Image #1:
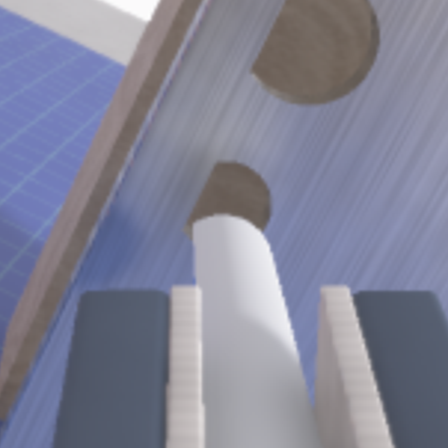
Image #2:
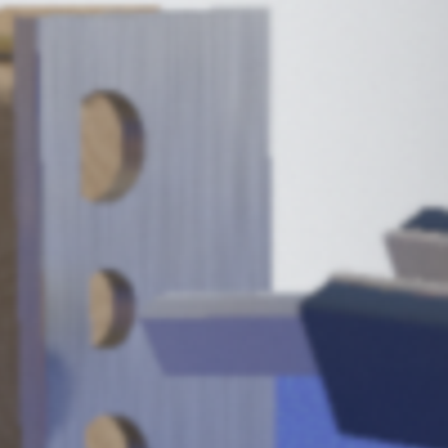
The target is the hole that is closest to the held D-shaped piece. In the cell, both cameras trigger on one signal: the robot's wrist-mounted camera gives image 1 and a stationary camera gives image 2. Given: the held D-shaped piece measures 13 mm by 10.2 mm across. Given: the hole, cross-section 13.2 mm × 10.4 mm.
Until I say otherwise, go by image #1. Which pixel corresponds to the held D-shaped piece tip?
(221, 264)

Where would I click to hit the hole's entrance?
(224, 206)

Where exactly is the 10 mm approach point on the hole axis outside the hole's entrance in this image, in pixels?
(230, 232)

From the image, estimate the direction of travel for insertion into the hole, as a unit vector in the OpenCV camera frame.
[-0.05, -0.45, 0.89]

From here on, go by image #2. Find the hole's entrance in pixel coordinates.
(107, 309)

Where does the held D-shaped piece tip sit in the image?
(166, 335)

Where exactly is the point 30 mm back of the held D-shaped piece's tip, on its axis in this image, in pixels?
(292, 334)

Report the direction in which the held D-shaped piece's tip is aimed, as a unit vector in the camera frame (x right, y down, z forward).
[-0.62, -0.06, 0.78]

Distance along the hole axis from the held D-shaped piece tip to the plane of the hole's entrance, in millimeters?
13.2 mm

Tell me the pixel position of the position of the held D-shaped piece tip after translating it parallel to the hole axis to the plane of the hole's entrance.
(108, 330)

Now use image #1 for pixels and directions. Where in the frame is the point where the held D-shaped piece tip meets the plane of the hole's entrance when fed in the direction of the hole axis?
(214, 228)

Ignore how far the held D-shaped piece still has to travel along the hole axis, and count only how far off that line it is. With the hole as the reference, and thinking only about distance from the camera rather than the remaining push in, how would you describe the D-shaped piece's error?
Further from the camera than the target

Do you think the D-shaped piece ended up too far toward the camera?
No

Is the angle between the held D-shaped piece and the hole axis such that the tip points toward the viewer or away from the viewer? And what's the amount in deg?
away, 6°

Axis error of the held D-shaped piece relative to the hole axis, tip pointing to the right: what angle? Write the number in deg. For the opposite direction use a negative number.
+1

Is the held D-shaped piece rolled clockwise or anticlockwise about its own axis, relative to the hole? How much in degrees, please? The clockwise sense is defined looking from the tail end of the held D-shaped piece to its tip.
anticlockwise, 25°
